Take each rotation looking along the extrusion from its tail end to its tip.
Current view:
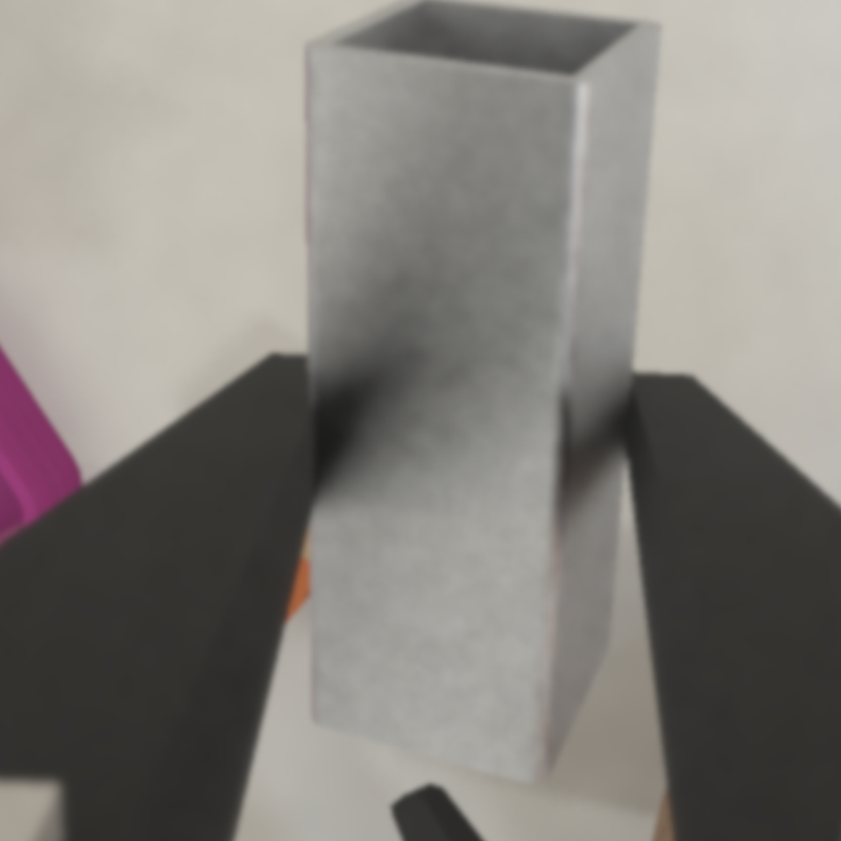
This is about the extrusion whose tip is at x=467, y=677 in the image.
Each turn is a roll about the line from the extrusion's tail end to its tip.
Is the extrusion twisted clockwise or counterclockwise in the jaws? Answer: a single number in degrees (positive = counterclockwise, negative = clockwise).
-19
